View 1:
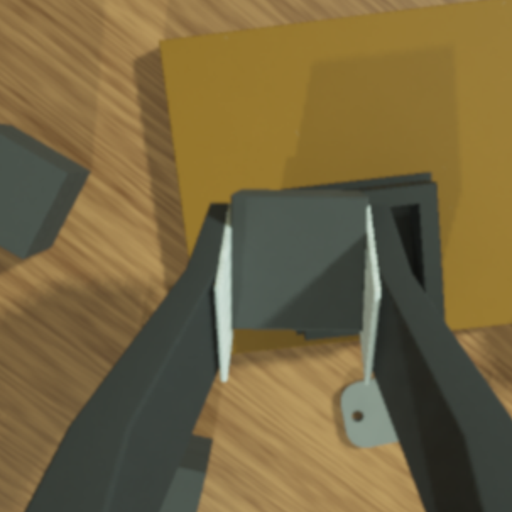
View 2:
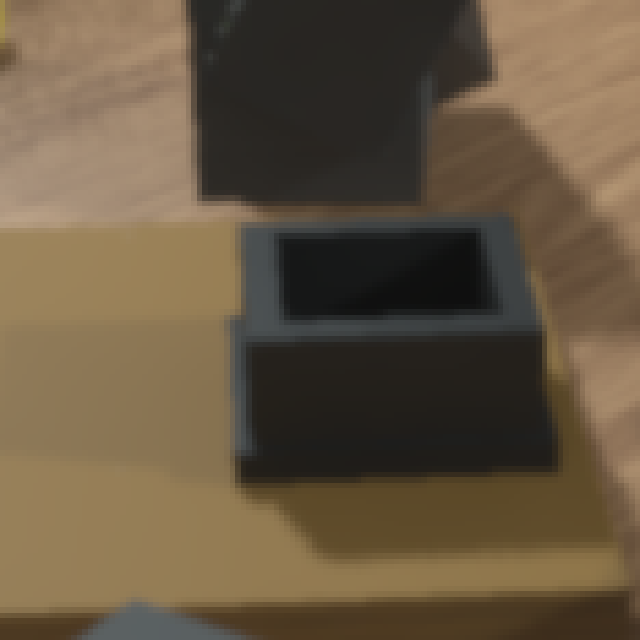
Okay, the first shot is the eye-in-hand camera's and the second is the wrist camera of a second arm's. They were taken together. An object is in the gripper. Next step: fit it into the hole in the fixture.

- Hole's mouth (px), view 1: x=369, y=263
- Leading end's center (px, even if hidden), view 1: x=298, y=247
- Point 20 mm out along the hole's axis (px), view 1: x=380, y=275
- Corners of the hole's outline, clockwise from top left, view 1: x=310, y=215, x=419, y=203, x=426, y=309, x=321, y=321
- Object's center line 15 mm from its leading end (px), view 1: x=297, y=256
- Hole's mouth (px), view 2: x=384, y=272
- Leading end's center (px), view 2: x=318, y=160
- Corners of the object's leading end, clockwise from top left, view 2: x=224, y=117, x=427, y=119, x=419, y=206, x=201, y=204
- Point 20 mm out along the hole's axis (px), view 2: x=383, y=135
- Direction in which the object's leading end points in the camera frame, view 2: [0.02, 0.84, 0.55]
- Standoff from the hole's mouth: 24.6 mm
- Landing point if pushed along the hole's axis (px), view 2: x=322, y=337
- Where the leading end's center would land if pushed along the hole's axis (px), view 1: x=294, y=236
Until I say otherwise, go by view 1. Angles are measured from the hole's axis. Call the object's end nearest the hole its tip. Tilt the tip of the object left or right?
Left
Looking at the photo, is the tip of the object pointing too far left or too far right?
It's pointing too far right.
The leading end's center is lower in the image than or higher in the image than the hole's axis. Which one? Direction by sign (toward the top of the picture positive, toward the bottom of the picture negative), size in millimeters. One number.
+7.3
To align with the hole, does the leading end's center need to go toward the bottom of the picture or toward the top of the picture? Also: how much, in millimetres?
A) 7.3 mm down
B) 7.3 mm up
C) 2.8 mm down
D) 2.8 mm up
A
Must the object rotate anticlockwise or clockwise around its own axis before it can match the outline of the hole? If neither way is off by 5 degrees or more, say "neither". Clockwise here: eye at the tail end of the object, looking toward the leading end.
Anticlockwise
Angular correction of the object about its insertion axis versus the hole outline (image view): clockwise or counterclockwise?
counterclockwise
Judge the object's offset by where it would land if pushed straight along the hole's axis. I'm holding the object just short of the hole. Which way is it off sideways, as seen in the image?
Left.
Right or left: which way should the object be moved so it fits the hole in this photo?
right
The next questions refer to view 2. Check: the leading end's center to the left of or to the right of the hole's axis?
Left
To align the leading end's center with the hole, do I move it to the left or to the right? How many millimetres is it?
8.5 mm right
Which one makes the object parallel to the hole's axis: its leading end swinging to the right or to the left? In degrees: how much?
0 degrees
